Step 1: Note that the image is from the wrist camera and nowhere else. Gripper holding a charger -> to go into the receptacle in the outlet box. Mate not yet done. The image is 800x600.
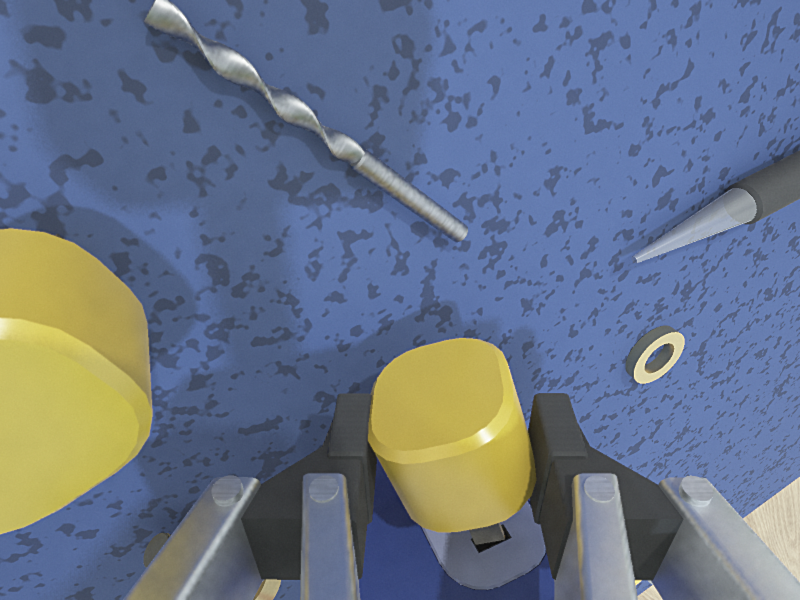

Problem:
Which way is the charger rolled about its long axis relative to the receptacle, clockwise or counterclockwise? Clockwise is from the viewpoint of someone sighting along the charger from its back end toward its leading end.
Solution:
clockwise

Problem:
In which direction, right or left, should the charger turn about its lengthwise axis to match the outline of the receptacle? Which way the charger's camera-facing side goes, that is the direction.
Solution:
right

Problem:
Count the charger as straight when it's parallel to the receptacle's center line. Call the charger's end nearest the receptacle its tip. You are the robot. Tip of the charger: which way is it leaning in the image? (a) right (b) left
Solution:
a

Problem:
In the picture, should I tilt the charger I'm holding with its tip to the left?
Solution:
Yes

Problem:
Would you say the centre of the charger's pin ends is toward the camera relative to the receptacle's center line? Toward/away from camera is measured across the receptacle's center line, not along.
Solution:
yes

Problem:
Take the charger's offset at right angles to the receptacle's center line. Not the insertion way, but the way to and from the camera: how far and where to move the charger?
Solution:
1 mm farther from the camera
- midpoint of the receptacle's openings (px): [476, 514]
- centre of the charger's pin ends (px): [487, 512]
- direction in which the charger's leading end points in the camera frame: [0.31, 0.79, 0.52]
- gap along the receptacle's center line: 3 mm
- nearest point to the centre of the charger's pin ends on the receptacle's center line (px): [477, 506]
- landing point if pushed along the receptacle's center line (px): [486, 520]
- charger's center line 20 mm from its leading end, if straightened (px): [494, 454]
